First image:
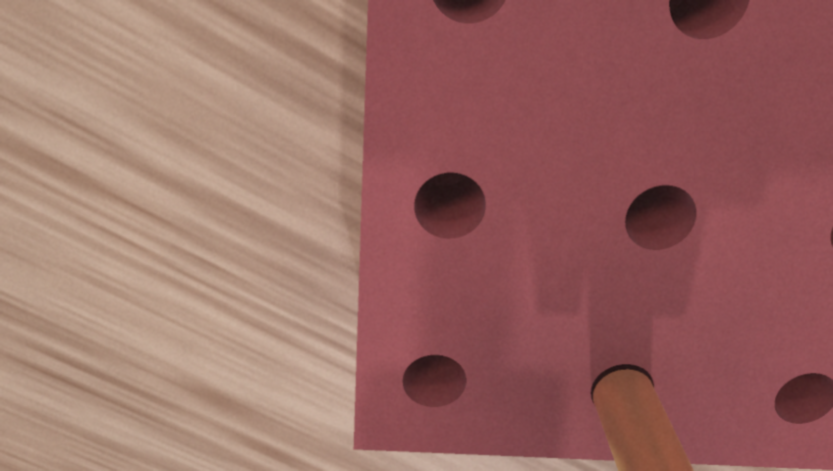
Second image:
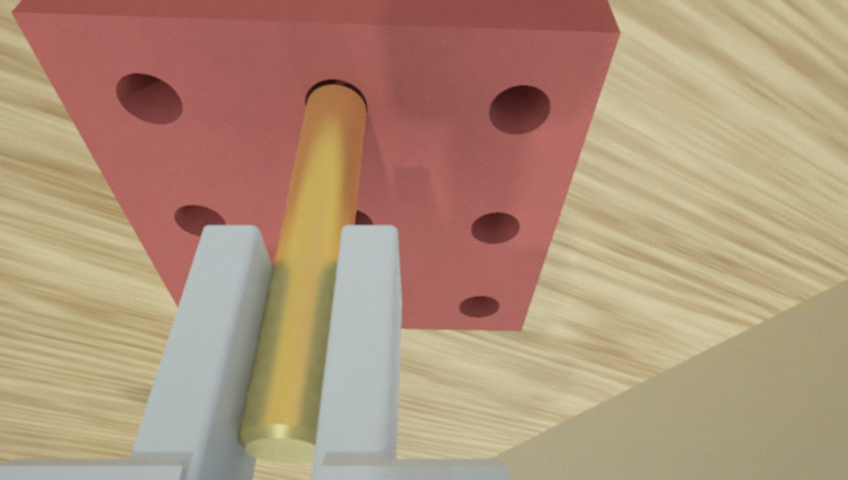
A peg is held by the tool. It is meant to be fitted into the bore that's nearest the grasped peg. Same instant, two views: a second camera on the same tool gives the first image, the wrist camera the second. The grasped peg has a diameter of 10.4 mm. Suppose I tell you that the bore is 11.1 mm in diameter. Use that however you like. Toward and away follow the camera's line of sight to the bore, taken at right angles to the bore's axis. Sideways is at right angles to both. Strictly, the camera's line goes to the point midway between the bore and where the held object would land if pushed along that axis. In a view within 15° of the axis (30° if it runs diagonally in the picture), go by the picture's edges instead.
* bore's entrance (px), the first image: (622, 390)
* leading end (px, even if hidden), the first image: (621, 390)
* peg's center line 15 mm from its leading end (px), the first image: (646, 449)
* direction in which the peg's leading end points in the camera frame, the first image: [-0.01, -0.42, 0.91]
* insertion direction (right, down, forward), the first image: [-0.01, -0.42, 0.91]
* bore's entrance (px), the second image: (336, 105)
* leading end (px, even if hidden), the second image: (337, 105)
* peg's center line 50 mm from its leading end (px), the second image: (297, 359)
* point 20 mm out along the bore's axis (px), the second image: (323, 185)
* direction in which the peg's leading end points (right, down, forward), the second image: [0.00, -0.78, 0.63]
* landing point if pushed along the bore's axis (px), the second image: (337, 105)
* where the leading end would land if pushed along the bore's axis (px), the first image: (621, 390)
